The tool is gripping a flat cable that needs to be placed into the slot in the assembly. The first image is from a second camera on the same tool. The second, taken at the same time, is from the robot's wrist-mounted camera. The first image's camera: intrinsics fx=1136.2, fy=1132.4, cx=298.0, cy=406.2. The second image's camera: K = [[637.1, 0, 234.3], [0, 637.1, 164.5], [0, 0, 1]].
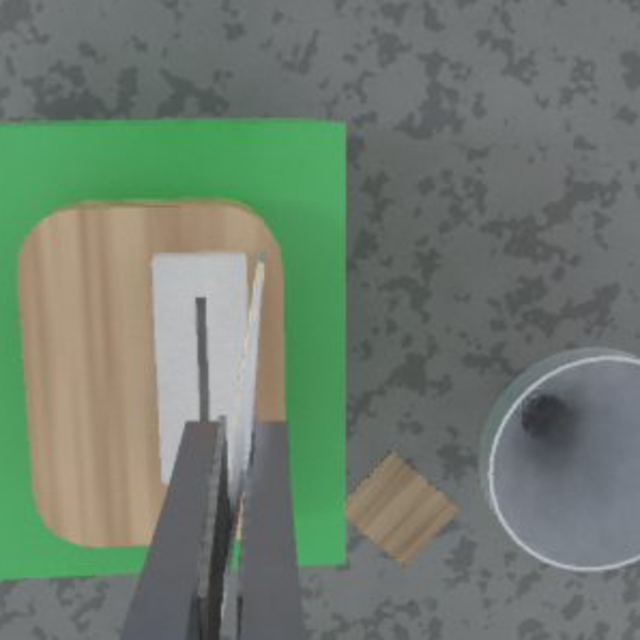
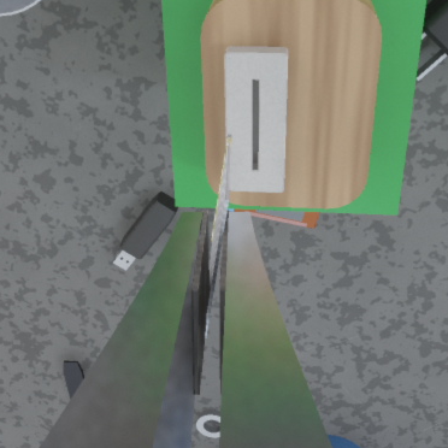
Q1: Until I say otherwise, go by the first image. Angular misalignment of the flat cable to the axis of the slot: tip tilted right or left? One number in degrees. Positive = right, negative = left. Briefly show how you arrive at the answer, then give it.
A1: Tip at (250, 325)
50 mm back along its center line: (235, 510)
If it were straight, that would be at (271, 407)
The difference has a component of 36.5 px left
At about 8.61 px/mm, that's 36.5 / 8.61 = 4.2 mm
Its rear end leans asin(4.2 / 50) = 5° that way, so its tip points right
=> 5
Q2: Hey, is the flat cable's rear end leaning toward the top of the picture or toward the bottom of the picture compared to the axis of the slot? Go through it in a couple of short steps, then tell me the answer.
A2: Tip at (250, 325)
50 mm back along its center line: (235, 510)
If it were straight, that would be at (271, 407)
The difference has a component of 107.9 px toward the bottom of the picture
At about 8.19 px/mm, that's 107.9 / 8.19 = 13.2 mm
Its rear end leans asin(13.2 / 50) = 15° that way, so its tip points toward the top of the picture
=> Down
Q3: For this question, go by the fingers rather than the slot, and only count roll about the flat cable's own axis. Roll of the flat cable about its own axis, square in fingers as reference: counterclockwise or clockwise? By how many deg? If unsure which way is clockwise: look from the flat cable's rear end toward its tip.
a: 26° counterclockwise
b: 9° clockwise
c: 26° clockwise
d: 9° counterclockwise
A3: b
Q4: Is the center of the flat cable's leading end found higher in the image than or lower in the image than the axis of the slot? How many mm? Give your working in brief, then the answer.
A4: Tip at (250, 325), slot at (203, 373)
Gap along the axis ≈ 11.5 mm
Pushed straight in, it lands at (247, 312)
Its miss has a component of 59.6 px toward the top of the picture
Scale that way ≈ 5.85 px/mm
Offset = 59.6 / 5.85 = 10.2 mm
=> 10.2 mm higher
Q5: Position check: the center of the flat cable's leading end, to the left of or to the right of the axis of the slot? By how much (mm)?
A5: 7.5 mm right
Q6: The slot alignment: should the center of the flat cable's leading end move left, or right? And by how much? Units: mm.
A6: 7.5 mm left
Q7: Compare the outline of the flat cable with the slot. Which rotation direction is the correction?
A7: Counterclockwise
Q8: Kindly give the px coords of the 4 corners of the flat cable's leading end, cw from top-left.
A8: (258, 252), (265, 253), (243, 394), (237, 393)
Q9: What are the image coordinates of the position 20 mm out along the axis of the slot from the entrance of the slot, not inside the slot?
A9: (204, 403)
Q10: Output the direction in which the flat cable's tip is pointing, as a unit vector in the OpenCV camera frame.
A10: [0.00, -0.50, 0.86]
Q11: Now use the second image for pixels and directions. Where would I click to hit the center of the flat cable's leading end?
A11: (221, 182)
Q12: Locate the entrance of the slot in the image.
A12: (255, 127)
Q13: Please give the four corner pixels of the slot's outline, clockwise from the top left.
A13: (252, 80), (259, 80), (258, 170), (252, 170)
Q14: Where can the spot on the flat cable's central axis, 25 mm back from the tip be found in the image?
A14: (219, 214)
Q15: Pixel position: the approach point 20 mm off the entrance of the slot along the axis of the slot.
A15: (250, 165)
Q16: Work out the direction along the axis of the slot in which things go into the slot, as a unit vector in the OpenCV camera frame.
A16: [0.09, -0.49, 0.87]
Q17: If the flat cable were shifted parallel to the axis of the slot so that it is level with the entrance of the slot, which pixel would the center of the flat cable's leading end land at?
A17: (226, 160)
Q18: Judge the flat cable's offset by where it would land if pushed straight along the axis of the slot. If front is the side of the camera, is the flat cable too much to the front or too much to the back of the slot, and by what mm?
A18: Too much to the back, 11.2 mm.
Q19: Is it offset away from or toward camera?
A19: Away
